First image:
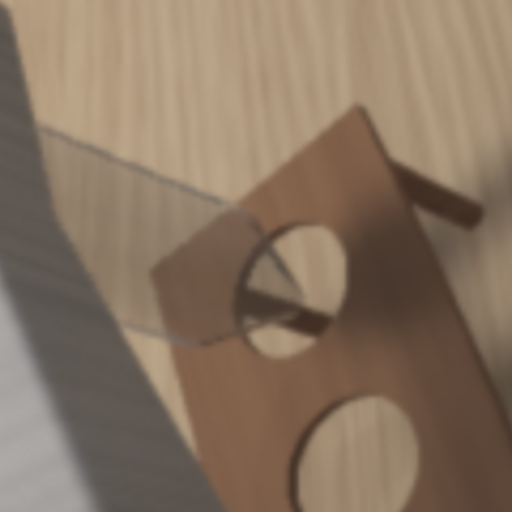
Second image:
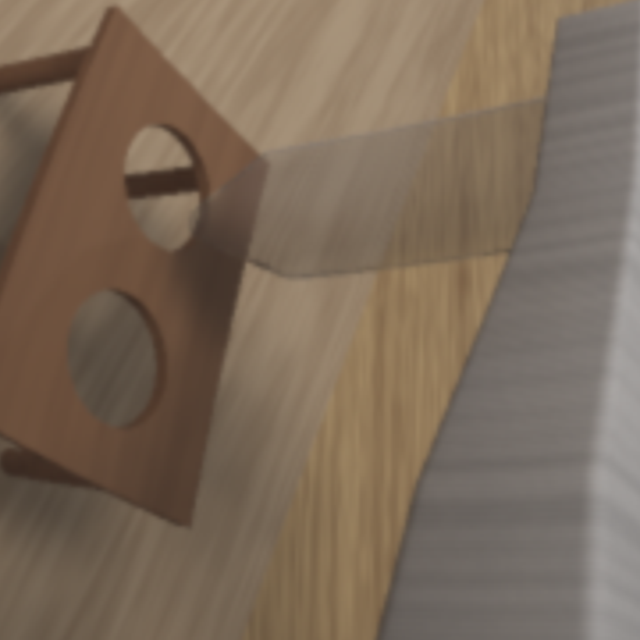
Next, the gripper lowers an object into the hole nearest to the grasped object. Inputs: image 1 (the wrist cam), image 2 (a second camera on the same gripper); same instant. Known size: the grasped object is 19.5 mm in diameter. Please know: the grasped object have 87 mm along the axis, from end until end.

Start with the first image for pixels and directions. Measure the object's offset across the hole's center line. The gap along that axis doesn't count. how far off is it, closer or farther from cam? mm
closer, 6.3 mm
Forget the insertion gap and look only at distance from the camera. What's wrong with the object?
Too close to the camera.
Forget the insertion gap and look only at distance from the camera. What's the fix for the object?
Move it away from the camera.
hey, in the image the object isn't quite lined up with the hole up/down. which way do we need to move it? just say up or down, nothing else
up
